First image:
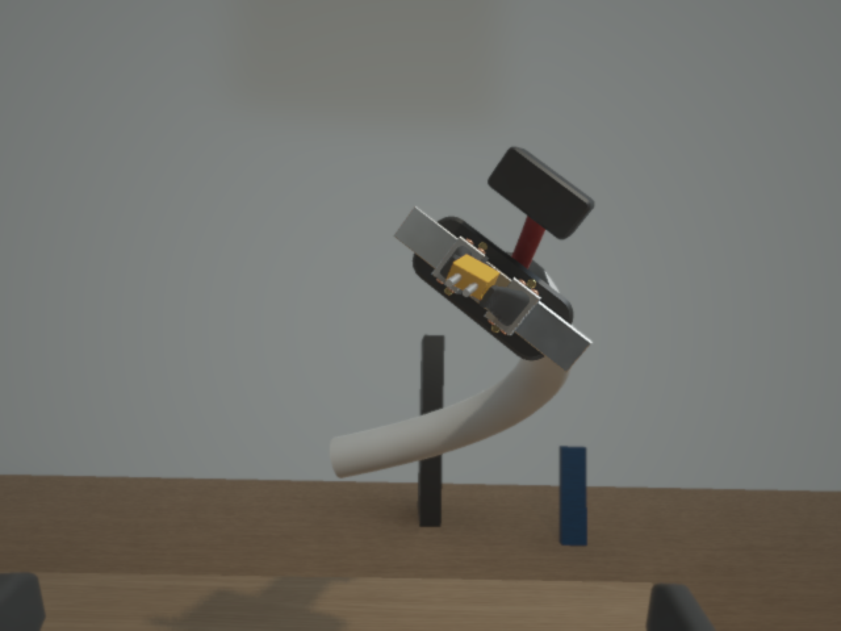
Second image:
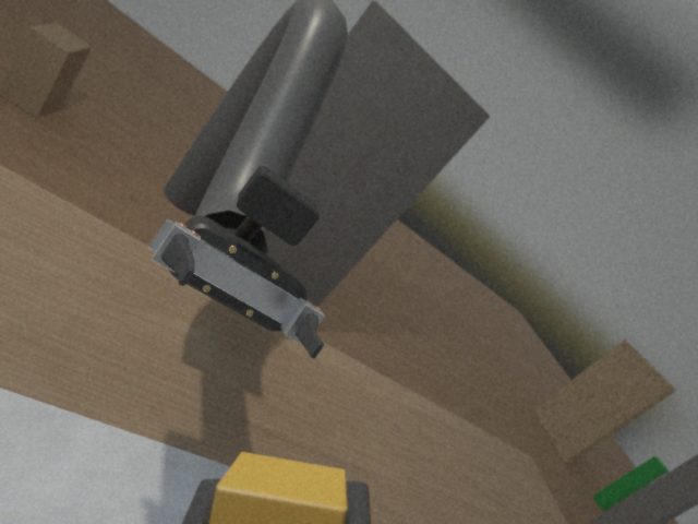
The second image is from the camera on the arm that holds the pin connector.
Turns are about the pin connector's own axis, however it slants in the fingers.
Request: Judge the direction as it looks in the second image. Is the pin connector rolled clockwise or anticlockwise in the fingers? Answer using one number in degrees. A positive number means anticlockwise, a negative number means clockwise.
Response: -9
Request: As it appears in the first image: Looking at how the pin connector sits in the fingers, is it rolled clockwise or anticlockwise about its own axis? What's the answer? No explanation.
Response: Anticlockwise
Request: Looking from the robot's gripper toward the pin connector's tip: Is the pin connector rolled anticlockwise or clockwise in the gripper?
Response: Clockwise
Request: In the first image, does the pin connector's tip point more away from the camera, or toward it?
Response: Toward
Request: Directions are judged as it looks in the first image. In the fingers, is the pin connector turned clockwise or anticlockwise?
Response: Anticlockwise
